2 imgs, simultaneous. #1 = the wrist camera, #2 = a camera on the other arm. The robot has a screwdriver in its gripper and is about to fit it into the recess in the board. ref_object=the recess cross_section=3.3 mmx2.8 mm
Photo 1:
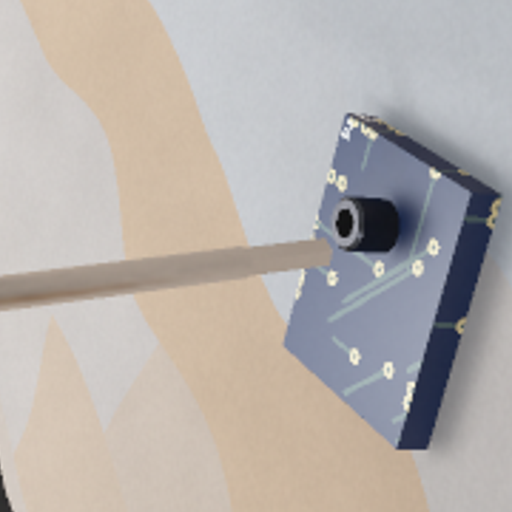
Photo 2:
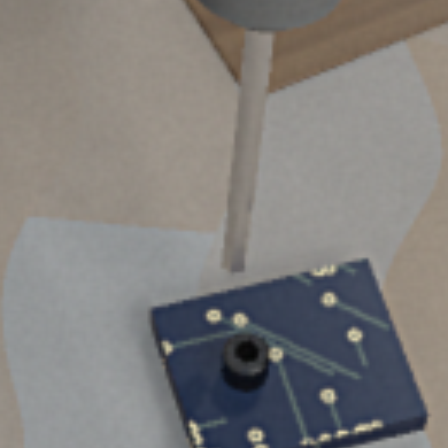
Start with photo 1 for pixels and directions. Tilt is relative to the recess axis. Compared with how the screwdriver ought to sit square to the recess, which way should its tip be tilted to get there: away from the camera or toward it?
Toward it
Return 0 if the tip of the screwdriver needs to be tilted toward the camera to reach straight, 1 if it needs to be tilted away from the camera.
0
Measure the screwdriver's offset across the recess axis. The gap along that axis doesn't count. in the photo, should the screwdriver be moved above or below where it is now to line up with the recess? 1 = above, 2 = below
1
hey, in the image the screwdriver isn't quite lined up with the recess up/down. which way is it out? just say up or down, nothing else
down
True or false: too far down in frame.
True
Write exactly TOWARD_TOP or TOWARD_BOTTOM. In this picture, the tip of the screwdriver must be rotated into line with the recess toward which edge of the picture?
TOWARD_BOTTOM
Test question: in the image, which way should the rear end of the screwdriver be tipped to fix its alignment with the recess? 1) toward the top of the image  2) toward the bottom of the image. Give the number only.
1
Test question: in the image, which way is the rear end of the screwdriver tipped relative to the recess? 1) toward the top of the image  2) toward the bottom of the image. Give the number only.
2
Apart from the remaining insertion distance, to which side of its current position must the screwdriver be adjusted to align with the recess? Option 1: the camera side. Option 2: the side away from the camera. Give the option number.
2
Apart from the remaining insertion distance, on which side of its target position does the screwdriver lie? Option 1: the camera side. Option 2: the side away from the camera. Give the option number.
1
